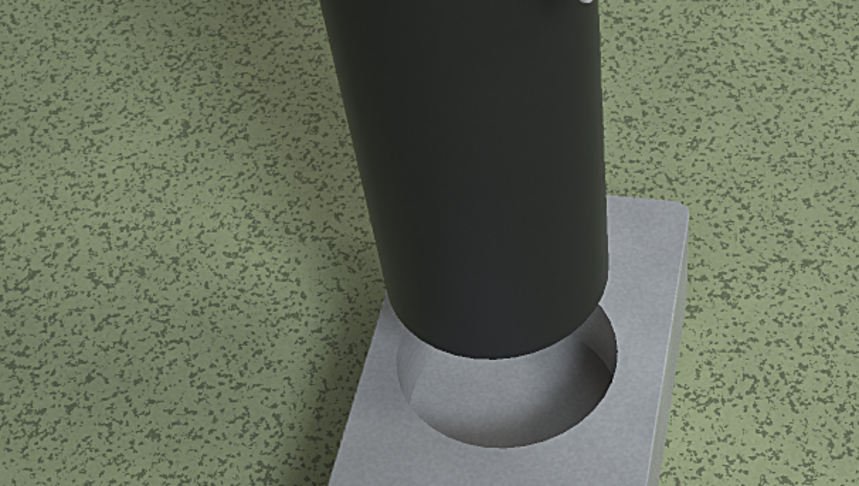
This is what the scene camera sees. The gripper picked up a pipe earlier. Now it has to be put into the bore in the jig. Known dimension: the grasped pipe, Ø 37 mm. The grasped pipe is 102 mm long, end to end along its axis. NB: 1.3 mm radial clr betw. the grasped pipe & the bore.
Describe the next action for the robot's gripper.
It's lined up and straight, so push it straight in.
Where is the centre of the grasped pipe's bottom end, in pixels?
(496, 268)
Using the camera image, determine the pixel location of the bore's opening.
(506, 354)
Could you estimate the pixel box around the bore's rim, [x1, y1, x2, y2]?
[396, 268, 617, 448]
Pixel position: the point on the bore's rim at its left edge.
(396, 368)
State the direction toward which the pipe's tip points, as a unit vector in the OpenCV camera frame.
[0.05, 0.60, 0.80]
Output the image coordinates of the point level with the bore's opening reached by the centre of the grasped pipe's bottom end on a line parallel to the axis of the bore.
(508, 354)
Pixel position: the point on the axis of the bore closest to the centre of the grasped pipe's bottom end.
(495, 268)
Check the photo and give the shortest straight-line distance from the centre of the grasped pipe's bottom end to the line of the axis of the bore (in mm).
0.2 mm
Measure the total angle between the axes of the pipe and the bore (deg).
0°
